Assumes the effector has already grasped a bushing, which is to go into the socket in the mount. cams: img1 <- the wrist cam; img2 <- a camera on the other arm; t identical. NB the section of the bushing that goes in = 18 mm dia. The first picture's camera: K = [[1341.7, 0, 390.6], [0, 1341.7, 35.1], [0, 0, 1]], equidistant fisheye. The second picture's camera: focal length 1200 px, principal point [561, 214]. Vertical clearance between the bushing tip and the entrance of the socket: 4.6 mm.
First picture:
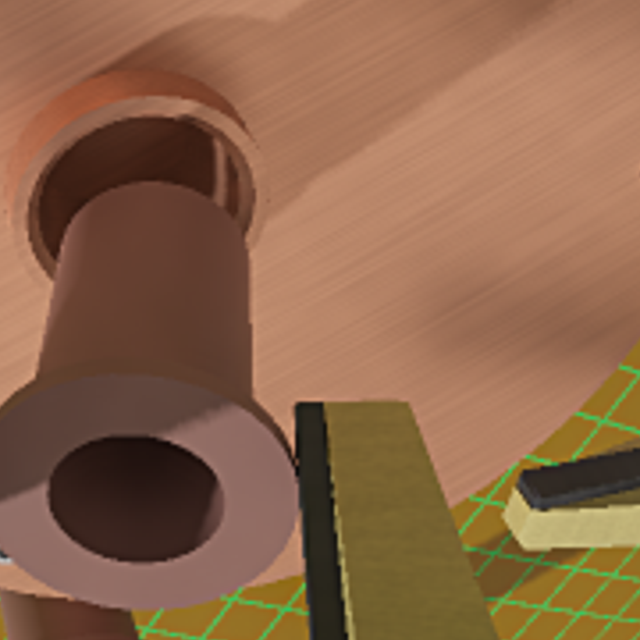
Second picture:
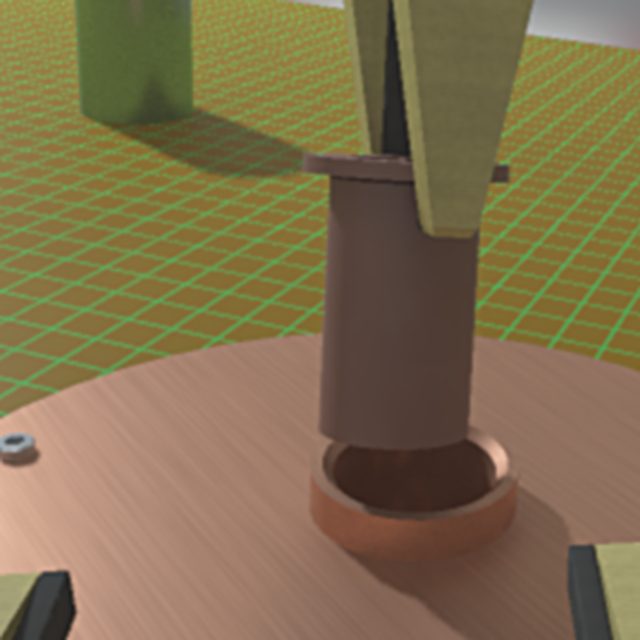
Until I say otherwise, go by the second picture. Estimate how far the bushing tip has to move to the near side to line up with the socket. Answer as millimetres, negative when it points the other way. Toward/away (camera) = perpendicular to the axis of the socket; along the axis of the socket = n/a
-0.5

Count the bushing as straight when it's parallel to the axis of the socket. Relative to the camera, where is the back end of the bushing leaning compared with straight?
Away from the camera

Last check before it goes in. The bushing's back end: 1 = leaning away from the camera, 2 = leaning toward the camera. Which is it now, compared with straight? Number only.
1

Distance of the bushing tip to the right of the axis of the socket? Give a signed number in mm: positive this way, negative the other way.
-2.8

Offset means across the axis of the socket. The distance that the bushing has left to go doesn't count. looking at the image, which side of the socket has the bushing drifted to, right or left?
left
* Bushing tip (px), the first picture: [154, 264]
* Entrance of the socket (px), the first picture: [142, 213]
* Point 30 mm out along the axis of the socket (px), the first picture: [224, 418]
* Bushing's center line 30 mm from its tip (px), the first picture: [137, 477]
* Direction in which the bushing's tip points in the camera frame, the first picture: [-0.10, -0.39, 0.91]
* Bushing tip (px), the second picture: [394, 429]
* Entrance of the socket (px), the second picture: [415, 460]
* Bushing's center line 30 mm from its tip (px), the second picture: [406, 182]
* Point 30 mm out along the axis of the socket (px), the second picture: [426, 232]
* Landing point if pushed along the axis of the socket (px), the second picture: [392, 462]
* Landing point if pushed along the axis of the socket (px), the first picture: [144, 237]
